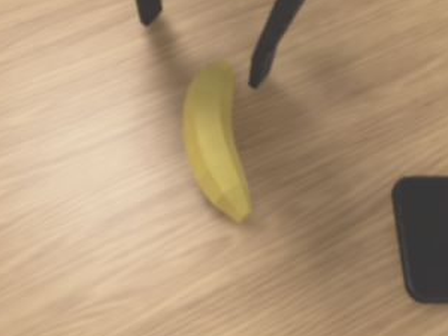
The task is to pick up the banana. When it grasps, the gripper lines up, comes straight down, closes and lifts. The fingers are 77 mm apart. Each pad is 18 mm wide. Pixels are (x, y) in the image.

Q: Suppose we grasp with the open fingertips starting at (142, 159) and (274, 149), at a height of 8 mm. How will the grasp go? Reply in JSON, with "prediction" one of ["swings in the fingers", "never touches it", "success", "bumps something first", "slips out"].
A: {"prediction": "success"}
